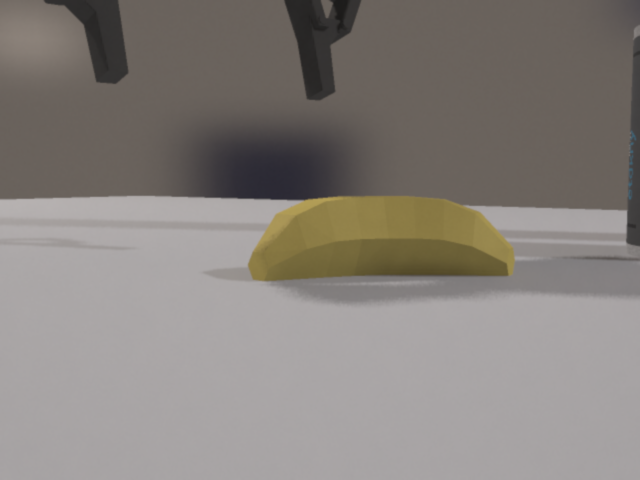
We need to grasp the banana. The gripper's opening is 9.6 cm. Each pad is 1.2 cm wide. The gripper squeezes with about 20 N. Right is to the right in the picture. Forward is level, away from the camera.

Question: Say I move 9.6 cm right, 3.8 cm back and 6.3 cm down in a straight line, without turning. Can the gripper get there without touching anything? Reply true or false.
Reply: true
